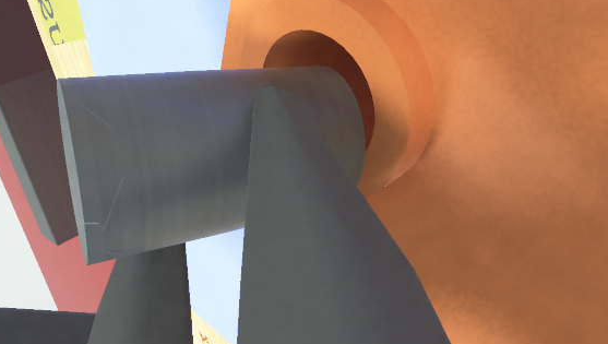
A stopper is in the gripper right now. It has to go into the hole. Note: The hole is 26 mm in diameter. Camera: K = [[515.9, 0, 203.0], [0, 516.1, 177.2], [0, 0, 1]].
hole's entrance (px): (312, 102)
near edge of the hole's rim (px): (363, 73)
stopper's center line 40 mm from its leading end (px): (84, 171)
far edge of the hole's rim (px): (272, 125)
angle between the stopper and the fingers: 76 degrees
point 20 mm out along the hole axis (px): (228, 144)
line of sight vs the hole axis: 47 degrees
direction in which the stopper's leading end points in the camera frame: [0.95, -0.15, 0.29]
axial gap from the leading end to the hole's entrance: 4 mm
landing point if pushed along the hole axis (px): (339, 127)
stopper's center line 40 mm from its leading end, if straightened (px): (122, 247)

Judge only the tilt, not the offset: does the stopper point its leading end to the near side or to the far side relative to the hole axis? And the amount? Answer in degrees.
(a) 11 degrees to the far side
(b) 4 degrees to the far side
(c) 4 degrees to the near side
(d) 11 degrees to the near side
d

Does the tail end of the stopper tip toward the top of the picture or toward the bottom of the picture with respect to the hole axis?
up

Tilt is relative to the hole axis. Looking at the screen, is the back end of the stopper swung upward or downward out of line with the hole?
upward

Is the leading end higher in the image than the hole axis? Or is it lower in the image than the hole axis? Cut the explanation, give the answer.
lower

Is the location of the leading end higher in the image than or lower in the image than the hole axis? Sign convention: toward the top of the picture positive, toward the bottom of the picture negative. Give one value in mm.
-6

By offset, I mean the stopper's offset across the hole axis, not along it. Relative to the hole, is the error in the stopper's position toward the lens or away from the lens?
Toward the lens

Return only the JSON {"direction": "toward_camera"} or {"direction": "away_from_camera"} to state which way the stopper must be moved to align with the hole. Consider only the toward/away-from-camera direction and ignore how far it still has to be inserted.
{"direction": "away_from_camera"}
